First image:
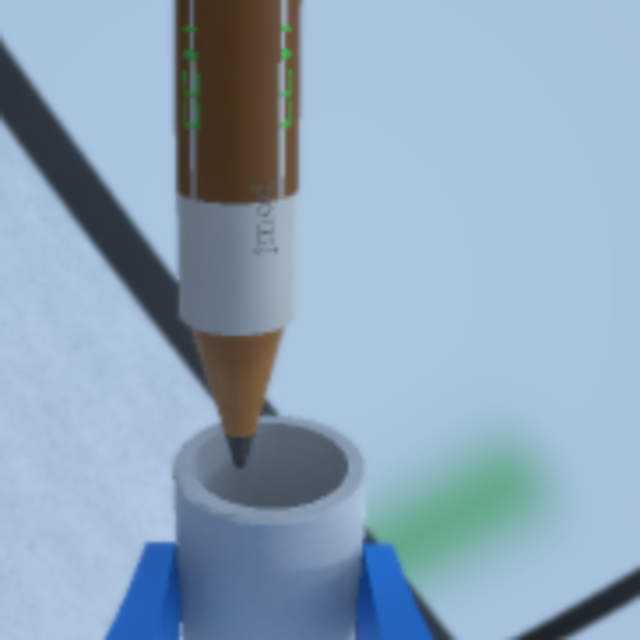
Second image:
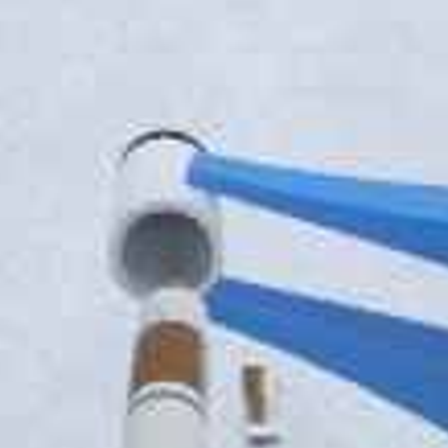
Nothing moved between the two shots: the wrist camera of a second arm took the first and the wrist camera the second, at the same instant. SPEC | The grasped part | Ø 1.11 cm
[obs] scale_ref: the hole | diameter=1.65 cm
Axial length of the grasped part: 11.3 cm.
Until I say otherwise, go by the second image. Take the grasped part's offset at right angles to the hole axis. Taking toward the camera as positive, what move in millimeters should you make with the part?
3.6 mm
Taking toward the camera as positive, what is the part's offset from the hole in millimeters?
-3.6 mm
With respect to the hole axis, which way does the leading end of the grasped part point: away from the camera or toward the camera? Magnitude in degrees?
away, 0.1 degrees
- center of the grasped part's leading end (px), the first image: (240, 465)
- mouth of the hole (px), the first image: (270, 463)
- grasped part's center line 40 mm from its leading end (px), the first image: (237, 69)
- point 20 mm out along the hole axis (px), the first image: (272, 289)
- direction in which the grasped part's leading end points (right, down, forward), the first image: [-0.01, 0.94, 0.35]
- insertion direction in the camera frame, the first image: [-0.02, 0.92, 0.38]
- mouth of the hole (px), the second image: (166, 255)
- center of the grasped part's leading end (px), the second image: (176, 277)
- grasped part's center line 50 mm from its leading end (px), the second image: (166, 424)
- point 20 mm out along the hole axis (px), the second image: (167, 302)
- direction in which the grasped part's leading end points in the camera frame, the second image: [0.04, -0.42, 0.91]
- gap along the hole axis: 1.3 mm
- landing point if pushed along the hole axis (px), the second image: (175, 274)
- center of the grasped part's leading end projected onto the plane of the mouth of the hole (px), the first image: (240, 475)
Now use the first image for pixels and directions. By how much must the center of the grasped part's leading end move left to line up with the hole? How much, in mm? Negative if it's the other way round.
-3.1
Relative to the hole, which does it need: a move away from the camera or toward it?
away
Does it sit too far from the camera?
No.
